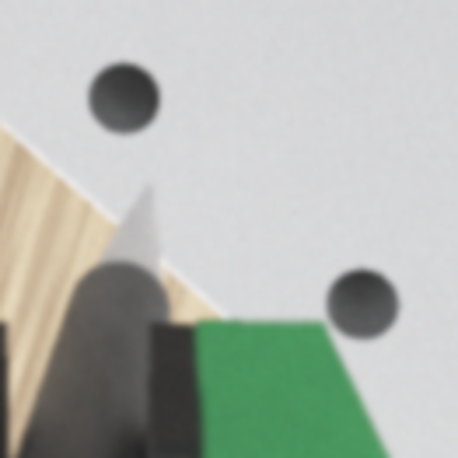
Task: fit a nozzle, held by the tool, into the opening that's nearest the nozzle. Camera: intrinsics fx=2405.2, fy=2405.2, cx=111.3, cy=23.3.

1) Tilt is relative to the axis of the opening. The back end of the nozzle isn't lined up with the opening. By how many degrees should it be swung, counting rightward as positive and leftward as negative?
-4.0°
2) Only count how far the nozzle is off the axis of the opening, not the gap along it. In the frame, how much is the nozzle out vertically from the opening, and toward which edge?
5.0 mm, toward the bottom edge
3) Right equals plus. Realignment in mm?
-3.9 mm
